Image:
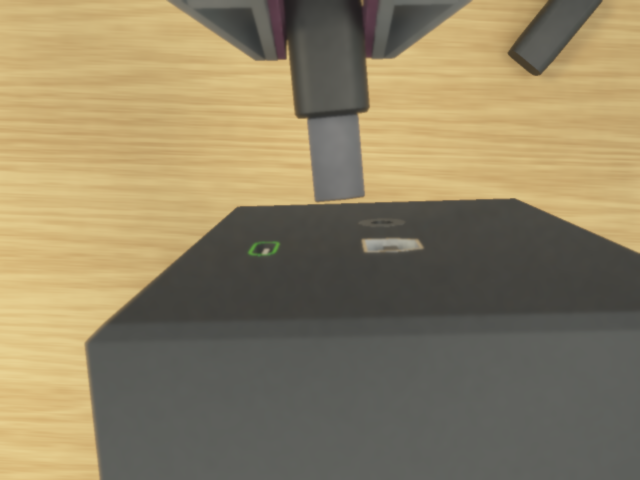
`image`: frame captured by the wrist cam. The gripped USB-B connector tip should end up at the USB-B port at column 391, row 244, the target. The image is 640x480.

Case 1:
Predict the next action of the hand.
Tilt the gripped USB-B connector's tail end 4 degrees right, pivoting on its tip. Shift the gripped USB-B connector 7.7 mm right and 1.4 mm away from the camera. Then push it straight in.
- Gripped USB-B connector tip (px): (339, 197)
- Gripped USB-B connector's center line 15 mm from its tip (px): (330, 94)
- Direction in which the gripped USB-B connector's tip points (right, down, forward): [0.09, 0.98, 0.18]
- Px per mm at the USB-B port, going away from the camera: 1.3
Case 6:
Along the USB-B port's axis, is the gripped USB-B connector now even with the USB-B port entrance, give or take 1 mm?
No
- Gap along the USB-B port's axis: 7.7 mm
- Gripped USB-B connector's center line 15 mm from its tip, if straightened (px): (337, 94)
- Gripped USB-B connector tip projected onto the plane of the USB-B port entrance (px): (341, 247)
